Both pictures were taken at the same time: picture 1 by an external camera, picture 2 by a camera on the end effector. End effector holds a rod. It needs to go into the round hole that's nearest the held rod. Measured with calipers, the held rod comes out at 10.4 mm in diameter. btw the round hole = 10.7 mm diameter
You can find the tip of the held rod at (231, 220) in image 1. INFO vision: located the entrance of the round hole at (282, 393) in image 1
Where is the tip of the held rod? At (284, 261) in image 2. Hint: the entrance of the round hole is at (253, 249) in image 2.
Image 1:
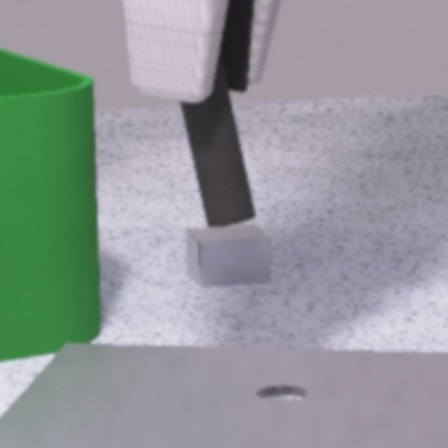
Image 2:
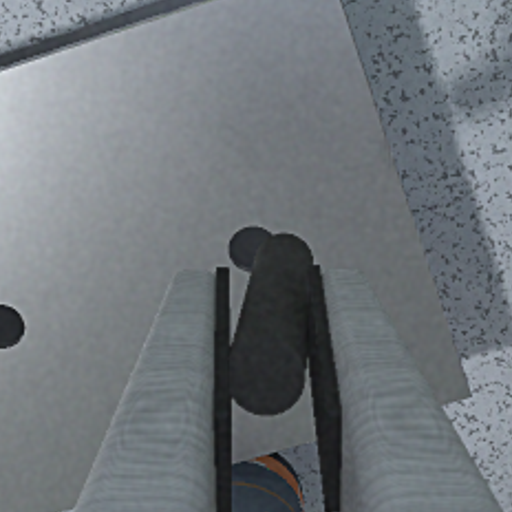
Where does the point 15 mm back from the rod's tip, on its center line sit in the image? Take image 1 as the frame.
(216, 150)
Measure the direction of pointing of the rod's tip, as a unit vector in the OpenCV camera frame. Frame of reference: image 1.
[0.21, 0.97, 0.12]
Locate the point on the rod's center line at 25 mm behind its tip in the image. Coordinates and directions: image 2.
(276, 307)
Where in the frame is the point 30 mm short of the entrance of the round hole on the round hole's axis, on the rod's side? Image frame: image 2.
(251, 322)
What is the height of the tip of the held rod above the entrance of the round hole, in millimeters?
34 mm
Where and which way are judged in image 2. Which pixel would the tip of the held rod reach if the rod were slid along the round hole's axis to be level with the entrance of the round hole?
(281, 187)
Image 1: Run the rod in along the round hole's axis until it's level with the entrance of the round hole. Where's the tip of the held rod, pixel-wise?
(235, 377)
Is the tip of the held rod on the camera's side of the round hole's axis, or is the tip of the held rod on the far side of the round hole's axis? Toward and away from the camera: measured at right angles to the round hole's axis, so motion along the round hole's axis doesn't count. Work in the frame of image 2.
Camera's side
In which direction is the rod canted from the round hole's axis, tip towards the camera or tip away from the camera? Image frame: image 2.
Away
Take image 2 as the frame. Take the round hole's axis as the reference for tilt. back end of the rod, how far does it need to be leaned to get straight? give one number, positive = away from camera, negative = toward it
+10°
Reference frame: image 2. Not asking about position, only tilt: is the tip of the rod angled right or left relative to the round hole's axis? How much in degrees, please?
Right, 4 degrees
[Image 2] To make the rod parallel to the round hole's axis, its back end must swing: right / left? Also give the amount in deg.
Right, 4 degrees
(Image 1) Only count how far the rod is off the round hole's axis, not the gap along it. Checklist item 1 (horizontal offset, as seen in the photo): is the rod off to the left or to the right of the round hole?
Left
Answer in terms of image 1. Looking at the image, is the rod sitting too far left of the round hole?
Yes
